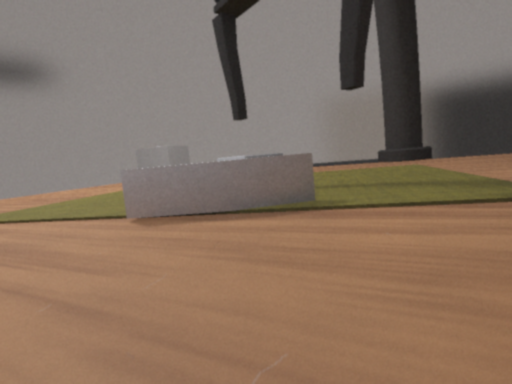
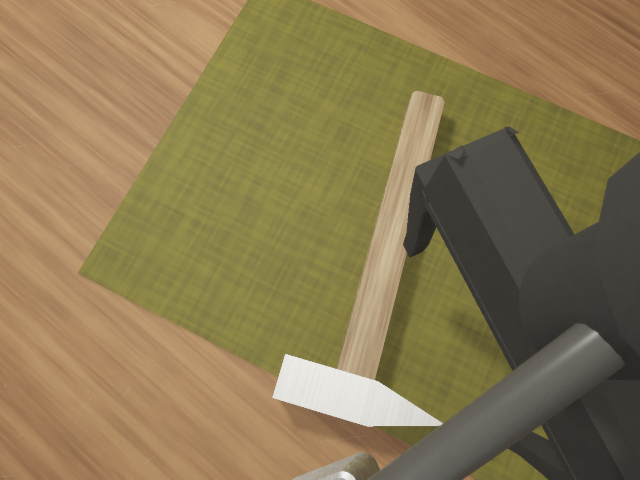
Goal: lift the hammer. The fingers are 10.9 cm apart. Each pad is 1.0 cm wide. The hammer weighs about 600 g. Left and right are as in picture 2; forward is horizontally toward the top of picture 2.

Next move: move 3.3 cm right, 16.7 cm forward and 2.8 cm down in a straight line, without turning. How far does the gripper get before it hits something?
All the way
